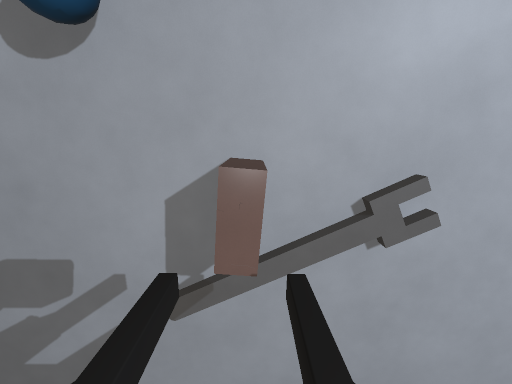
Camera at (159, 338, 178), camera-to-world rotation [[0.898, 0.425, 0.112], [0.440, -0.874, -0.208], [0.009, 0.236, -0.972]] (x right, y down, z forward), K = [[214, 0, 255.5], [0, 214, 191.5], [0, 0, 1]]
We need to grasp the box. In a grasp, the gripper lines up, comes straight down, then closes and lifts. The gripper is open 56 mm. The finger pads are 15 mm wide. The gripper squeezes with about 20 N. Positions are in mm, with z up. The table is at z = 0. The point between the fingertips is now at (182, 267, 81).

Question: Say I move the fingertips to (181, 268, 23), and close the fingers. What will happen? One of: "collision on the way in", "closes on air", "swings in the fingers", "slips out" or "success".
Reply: success

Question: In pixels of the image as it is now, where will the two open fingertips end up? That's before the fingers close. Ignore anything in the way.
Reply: (204, 233) and (275, 234)

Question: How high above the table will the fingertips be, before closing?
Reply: 23 mm
